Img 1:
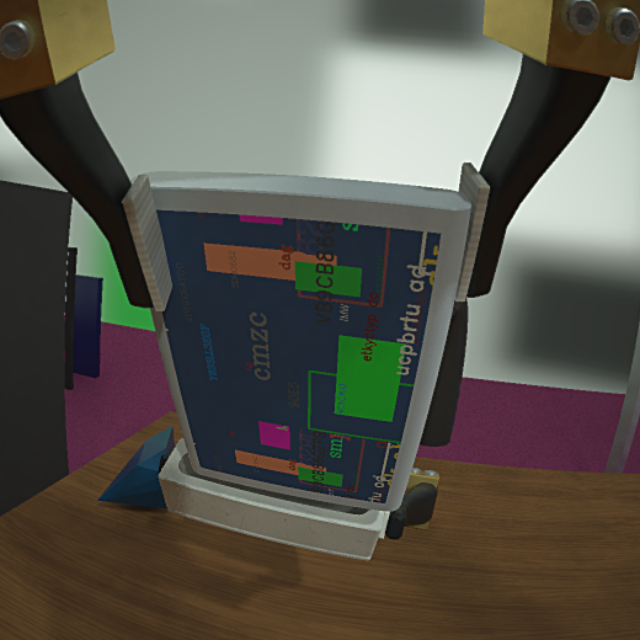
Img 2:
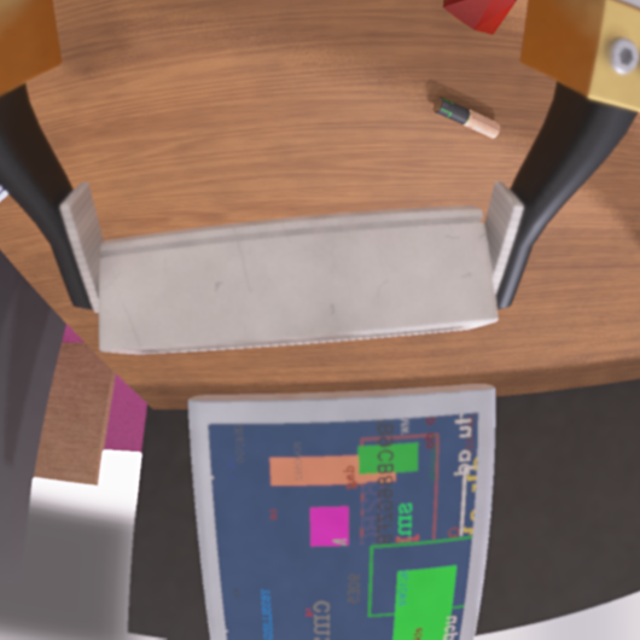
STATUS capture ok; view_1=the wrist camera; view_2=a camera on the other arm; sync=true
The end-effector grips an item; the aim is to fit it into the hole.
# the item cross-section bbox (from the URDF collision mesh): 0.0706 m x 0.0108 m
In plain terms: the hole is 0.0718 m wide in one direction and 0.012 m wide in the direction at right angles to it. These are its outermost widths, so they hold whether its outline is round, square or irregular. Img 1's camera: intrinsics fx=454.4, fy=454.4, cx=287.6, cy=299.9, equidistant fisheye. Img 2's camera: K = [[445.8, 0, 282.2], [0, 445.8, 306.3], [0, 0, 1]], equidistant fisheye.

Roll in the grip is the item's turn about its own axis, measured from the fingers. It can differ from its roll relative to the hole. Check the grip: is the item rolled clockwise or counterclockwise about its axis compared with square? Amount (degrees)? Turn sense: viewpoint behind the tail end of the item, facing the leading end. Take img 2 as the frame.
Clockwise, 13 degrees
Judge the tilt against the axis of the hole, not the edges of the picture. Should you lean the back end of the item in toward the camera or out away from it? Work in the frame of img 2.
toward
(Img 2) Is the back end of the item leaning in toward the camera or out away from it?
away
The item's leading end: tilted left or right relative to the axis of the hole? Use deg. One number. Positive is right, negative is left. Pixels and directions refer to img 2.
2
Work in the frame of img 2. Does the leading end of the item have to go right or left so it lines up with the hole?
Left
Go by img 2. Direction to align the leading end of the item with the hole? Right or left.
Left
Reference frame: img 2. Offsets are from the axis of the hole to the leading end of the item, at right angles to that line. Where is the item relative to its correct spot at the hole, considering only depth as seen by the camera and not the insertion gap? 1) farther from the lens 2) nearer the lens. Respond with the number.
1
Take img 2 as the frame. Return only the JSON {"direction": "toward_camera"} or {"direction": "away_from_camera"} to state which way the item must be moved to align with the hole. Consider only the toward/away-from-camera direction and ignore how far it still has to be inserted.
{"direction": "toward_camera"}
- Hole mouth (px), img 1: [272, 483]
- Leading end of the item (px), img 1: [294, 482]
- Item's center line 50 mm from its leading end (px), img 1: [291, 370]
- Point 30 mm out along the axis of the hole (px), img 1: [272, 426]
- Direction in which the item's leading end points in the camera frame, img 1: [0.02, 0.83, 0.55]
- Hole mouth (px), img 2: [296, 341]
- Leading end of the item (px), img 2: [343, 394]
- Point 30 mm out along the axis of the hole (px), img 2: [306, 480]
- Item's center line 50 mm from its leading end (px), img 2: [344, 587]
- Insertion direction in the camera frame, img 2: [-0.07, -0.99, 0.14]
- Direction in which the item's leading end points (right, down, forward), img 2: [-0.04, -1.00, 0.06]
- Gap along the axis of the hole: 12.4 mm
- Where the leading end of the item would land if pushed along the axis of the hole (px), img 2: [338, 340]
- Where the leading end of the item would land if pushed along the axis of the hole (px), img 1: [292, 503]
